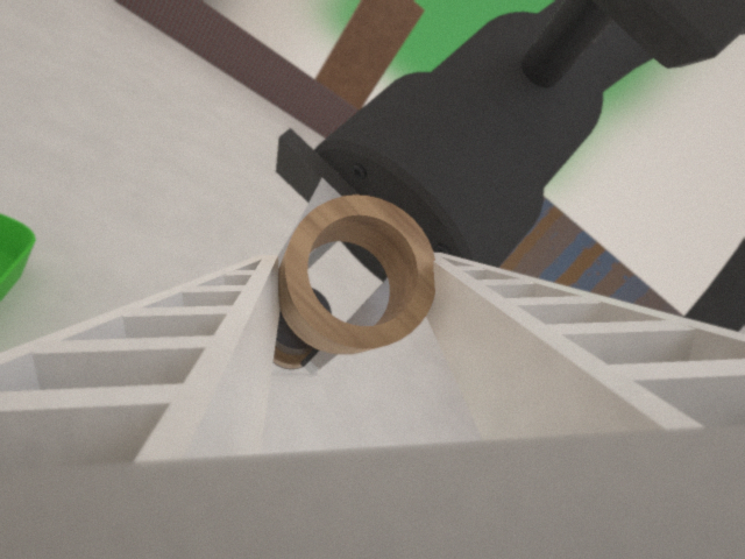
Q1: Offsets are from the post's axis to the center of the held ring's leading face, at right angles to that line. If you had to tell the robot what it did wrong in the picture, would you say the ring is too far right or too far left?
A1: I'd say it's too far right.
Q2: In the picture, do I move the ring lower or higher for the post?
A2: Move it lower in the picture.
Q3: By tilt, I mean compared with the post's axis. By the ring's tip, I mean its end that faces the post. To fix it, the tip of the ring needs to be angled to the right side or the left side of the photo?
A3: It needs to be angled to the right side.
